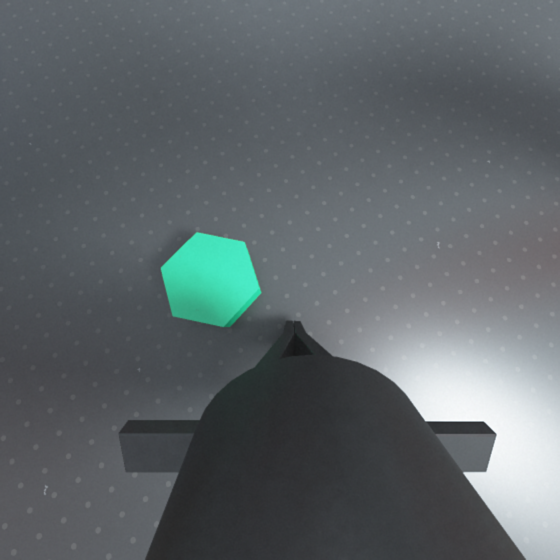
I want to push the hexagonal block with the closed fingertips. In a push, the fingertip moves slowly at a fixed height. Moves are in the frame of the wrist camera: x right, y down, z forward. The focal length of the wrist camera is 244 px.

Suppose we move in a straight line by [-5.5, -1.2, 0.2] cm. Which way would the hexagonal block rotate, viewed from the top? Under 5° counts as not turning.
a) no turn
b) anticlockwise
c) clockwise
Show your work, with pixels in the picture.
The push goes from [292, 333] to [207, 314].
In the picture, it goes mostly left.
The center of mass is at [213, 281].
The push's line passes below the center of mass.
Pushing left, below the center of mass, turns it clockwise.
Answer: c
